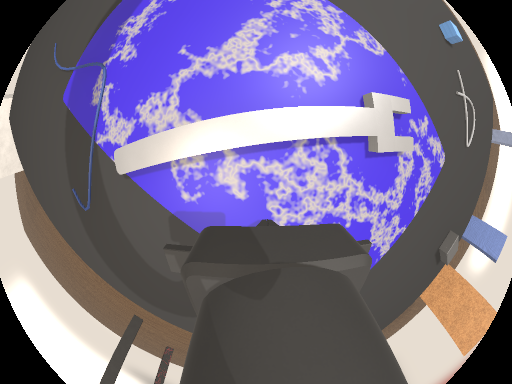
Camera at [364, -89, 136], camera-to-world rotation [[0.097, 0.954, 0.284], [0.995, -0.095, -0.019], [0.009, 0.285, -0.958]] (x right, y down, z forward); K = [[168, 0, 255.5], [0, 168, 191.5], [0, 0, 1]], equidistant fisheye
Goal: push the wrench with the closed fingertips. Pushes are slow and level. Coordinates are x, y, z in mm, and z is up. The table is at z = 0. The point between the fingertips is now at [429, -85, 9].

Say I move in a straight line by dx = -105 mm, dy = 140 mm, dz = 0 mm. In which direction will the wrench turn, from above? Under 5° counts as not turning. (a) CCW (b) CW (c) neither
a
